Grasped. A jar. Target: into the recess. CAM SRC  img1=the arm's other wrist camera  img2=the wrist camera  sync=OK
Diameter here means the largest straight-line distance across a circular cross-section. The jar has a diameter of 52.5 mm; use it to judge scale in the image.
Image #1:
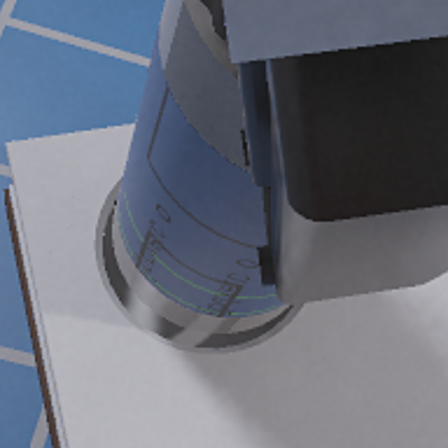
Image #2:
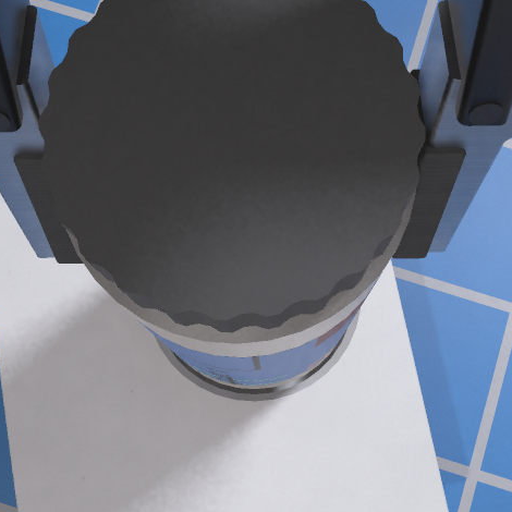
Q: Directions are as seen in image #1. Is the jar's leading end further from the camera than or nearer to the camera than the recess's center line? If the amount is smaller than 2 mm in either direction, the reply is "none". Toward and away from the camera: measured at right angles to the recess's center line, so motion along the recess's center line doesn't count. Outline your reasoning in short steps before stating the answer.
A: Bottom at [215, 235], recess at [209, 243]
Gap along the axis ≈ 5.4 mm
Pushed straight in, it lands at [211, 243]
Its miss has a component of 0.8 px further from the camera
Scale that way ≈ 3.48 px/mm
Offset = 0.8 / 3.48 = 0.2 mm
So: none

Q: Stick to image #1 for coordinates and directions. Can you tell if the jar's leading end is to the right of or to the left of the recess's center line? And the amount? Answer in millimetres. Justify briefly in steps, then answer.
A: Bottom at [215, 235], recess at [209, 243]
Gap along the axis ≈ 5.4 mm
Pushed straight in, it lands at [211, 243]
Its miss has a component of 1.6 px to the right
Scale that way ≈ 3.81 px/mm
Offset = 1.6 / 3.81 = 0.4 mm
So: right, 0.4 mm

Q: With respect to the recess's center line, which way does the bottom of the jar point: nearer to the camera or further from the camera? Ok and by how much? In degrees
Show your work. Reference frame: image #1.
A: Bottom at [215, 235]
30 mm back along its center line: [241, 187]
If it were straight, that would be at [238, 183]
The difference has a component of 2.8 px nearer to the camera
At about 3.85 px/mm, that's 2.8 / 3.85 = 0.7 mm
Its back end leans asin(0.7 / 30) = 1° that way, so its bottom points further from the camera
So: further, 1°

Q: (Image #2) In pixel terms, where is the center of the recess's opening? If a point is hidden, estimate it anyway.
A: [253, 292]

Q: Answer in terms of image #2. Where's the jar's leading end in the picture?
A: [253, 290]

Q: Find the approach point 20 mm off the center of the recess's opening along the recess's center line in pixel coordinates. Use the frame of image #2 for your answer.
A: [254, 277]

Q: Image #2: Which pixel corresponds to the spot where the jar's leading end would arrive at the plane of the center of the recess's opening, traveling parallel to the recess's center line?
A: [253, 294]
